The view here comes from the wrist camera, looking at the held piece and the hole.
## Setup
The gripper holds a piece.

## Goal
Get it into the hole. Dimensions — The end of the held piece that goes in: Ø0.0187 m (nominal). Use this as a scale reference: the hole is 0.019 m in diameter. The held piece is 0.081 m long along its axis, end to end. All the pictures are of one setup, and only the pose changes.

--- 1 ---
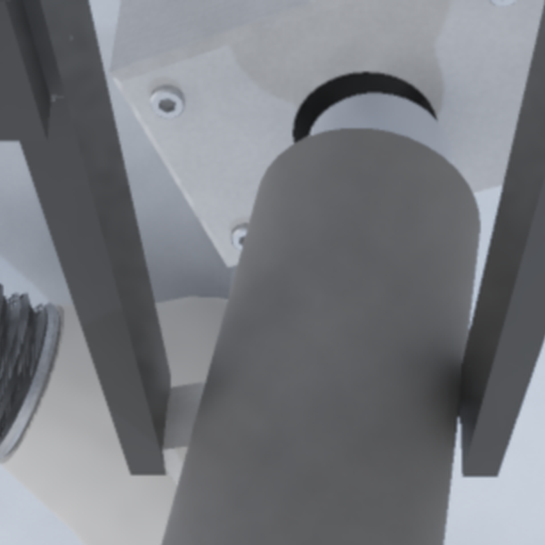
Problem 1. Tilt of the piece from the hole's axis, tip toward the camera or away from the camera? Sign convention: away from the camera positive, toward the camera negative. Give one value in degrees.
1
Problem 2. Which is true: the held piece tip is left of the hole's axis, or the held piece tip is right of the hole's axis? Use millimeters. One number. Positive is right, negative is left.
1.9
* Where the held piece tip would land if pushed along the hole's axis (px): (379, 133)
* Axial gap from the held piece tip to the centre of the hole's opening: 3.7 mm

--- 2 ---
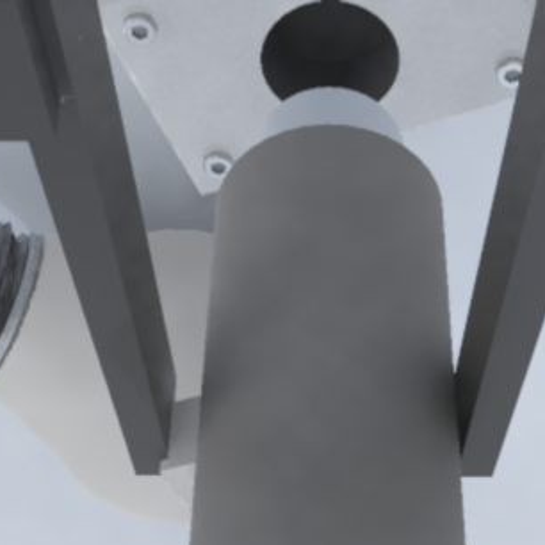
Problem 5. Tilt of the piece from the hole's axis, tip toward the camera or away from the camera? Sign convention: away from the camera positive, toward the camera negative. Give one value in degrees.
0
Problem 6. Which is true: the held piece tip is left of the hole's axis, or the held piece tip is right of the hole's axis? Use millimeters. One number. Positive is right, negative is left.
0.0
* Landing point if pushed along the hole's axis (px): (330, 61)
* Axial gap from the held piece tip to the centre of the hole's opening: 17.6 mm

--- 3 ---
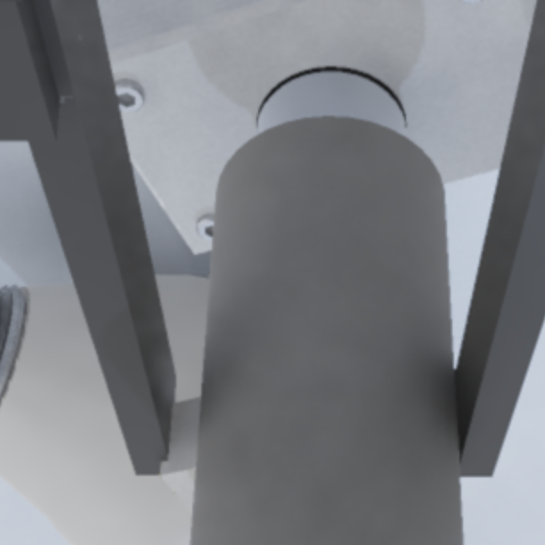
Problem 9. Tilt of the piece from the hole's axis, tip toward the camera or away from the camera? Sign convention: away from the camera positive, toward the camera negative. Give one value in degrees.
0
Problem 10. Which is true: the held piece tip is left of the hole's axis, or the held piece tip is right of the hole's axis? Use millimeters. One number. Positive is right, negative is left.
0.0
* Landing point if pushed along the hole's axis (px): (331, 127)
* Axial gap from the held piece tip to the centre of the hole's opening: 0.2 mm

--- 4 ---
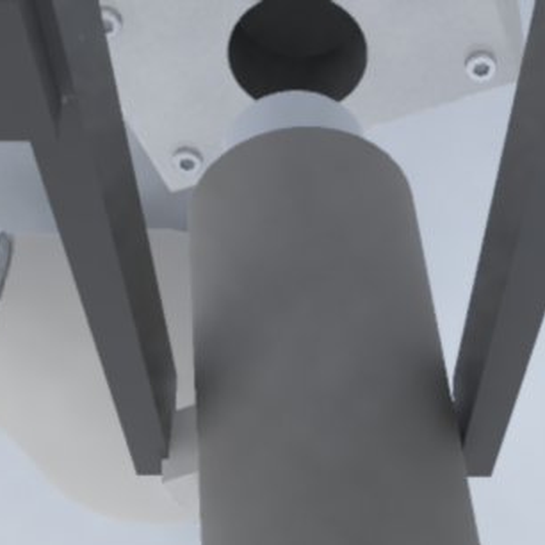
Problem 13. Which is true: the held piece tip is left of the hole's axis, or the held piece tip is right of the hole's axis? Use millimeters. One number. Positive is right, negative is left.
-0.3
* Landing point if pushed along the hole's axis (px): (295, 68)
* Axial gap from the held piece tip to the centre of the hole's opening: 17.3 mm

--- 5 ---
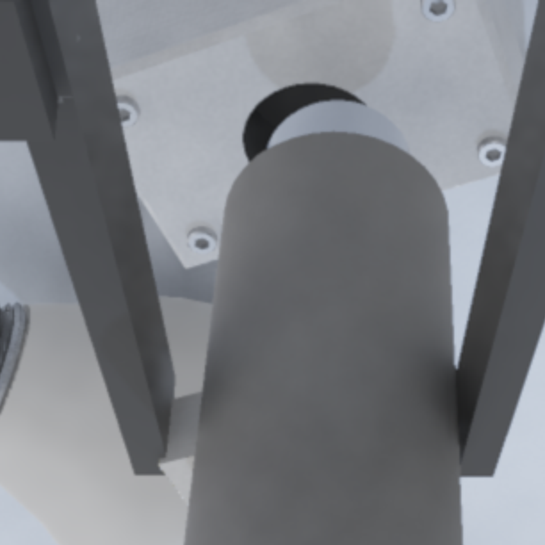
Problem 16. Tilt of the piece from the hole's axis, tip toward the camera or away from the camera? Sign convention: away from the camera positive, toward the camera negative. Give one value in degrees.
2
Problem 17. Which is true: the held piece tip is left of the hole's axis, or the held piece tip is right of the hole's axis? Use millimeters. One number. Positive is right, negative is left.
3.5
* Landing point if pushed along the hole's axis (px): (338, 112)
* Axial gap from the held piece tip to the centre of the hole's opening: 9.9 mm

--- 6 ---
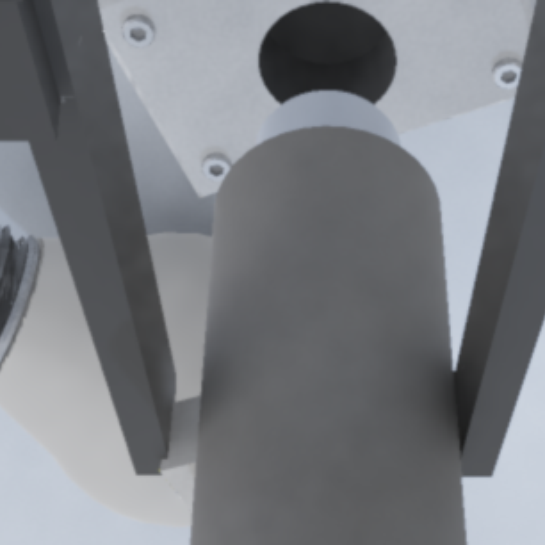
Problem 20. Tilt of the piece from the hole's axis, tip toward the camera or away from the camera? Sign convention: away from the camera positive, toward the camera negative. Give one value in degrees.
0
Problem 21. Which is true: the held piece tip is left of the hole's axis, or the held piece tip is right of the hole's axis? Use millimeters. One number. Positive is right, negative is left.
0.0
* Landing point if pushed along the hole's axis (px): (327, 63)
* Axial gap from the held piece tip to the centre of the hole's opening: 18.3 mm

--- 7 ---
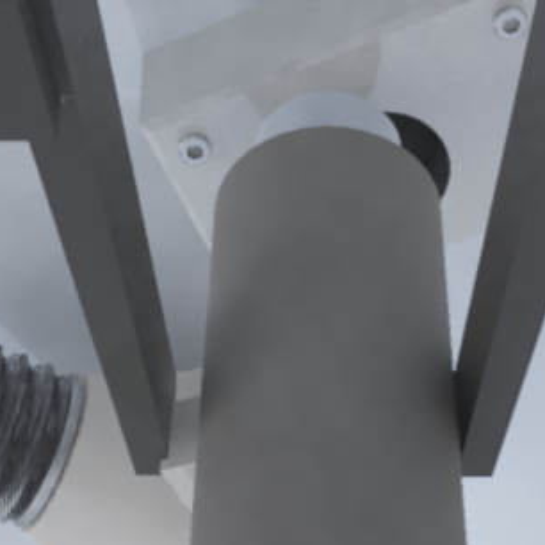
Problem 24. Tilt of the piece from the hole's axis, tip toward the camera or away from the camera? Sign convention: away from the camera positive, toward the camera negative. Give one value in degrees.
-8
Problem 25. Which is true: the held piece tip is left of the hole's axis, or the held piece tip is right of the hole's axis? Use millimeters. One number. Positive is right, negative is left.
-6.5
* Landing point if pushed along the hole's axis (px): (323, 120)
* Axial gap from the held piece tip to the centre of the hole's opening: 7.5 mm

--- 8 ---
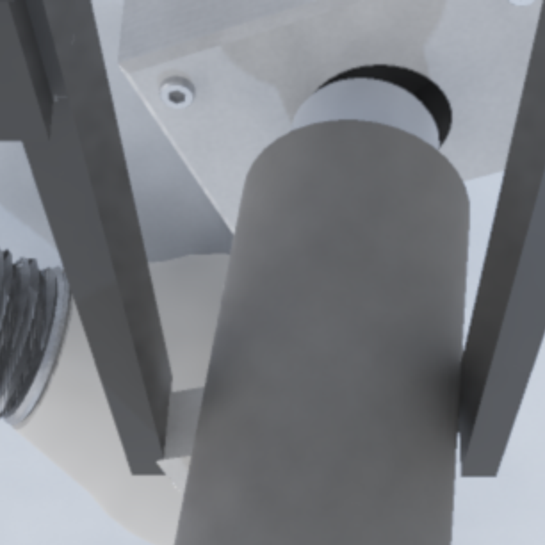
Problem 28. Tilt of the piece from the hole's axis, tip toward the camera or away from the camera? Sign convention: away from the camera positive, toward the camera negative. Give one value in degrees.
5
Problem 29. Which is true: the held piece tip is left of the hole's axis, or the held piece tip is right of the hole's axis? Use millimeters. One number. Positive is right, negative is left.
-1.7
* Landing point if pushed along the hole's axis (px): (364, 121)
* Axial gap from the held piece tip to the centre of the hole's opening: 2.5 mm
